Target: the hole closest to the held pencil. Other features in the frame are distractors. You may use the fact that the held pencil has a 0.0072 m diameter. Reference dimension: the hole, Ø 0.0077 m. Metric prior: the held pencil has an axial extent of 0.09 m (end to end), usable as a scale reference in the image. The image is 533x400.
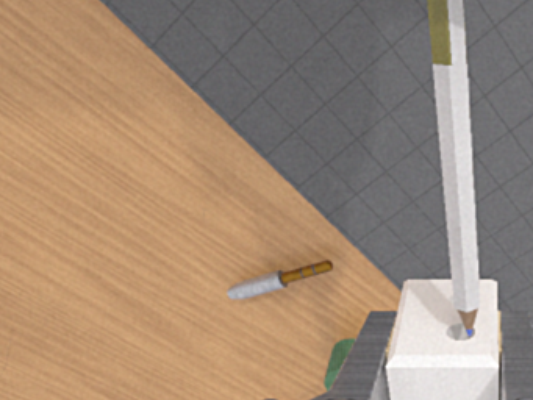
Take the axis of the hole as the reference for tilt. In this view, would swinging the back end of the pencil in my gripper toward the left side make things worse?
Yes

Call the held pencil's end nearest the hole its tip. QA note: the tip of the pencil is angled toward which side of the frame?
Right

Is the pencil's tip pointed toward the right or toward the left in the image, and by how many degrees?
Toward the right, 2.2°

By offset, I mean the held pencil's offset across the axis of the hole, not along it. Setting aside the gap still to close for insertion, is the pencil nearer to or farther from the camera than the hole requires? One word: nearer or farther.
nearer

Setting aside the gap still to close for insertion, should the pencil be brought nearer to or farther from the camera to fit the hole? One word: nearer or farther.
farther

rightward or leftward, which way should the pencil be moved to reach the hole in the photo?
leftward

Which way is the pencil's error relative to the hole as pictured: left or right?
Right

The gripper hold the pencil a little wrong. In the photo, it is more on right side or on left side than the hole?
Right side
